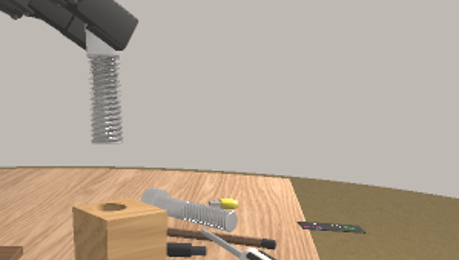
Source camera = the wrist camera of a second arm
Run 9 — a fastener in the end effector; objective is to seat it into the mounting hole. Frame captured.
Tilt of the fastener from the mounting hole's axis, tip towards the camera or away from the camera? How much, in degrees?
0.1° away
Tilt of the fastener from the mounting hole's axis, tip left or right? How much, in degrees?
0.1° right
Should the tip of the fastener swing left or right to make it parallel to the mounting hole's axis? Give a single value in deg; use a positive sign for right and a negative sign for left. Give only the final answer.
-0.1
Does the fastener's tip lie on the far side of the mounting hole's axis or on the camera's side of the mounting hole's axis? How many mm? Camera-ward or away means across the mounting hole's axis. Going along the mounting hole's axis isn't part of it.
Unclear from this view: somewhere between 10.0 mm to the camera's side and 7.0 mm to the far side. I'd look again from closer, or from another side.
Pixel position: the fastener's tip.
[107, 142]
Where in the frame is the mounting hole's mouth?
[109, 207]
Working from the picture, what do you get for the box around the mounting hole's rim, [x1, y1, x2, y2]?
[92, 203, 126, 211]
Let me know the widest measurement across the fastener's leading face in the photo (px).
30
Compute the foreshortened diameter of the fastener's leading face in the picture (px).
4
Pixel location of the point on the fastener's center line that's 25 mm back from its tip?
[105, 101]
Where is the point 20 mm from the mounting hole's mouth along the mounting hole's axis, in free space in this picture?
[108, 175]
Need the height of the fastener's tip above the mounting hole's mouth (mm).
40.5
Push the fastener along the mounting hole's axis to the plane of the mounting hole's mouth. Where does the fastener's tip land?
[109, 207]
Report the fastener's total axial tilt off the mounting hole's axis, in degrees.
0.2
